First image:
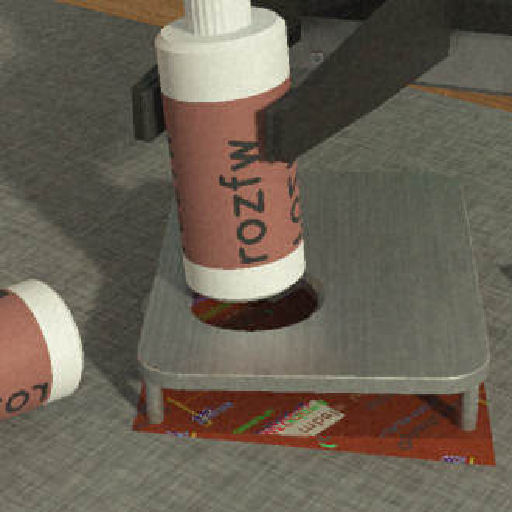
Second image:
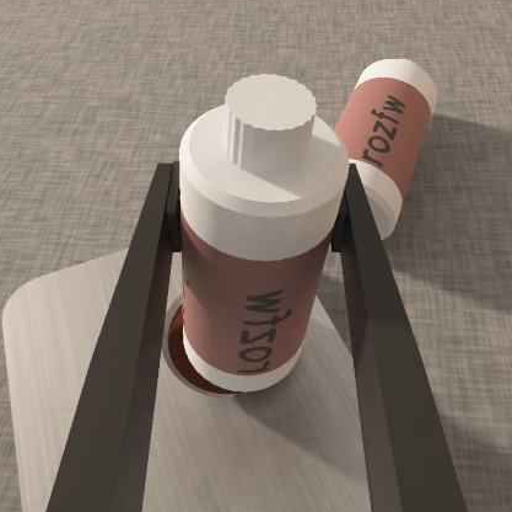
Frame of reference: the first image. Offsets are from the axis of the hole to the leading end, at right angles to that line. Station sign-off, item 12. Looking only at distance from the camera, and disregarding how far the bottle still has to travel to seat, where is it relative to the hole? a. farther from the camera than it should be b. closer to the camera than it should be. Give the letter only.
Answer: a
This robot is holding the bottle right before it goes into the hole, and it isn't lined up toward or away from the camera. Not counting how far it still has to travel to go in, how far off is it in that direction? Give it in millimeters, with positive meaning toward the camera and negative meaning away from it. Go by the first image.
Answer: -5.6 mm
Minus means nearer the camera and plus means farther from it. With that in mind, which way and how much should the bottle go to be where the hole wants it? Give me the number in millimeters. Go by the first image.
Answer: -5.6 mm
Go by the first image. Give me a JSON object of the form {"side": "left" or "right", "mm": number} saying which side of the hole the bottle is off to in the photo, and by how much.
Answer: {"side": "left", "mm": 2.3}
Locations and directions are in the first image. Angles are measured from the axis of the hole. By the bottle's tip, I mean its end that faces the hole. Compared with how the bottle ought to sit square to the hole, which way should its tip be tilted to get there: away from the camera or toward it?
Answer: Away from the camera
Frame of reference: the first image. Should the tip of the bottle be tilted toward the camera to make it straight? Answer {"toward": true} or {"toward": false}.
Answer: {"toward": false}
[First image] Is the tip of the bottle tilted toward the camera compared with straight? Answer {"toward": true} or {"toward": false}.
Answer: {"toward": true}
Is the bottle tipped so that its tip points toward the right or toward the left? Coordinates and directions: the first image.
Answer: Its tip points toward the right.
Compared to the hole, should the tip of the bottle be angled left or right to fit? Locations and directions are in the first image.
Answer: Left.
